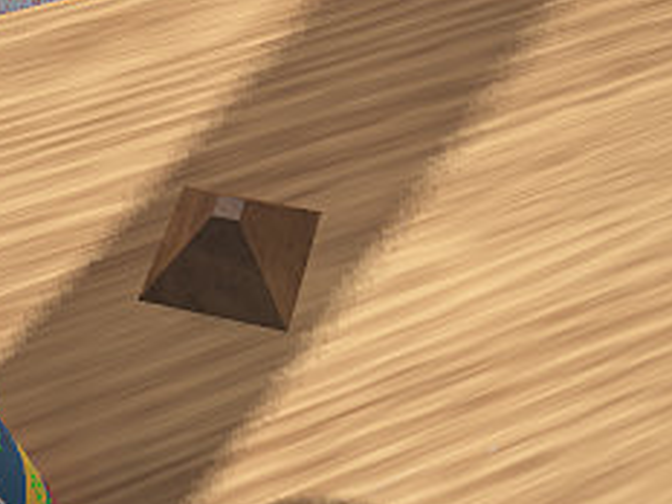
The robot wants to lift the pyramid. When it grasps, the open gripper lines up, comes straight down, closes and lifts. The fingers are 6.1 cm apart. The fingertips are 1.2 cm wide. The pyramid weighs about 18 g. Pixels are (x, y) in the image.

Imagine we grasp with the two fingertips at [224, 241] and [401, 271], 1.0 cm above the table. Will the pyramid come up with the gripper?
No.
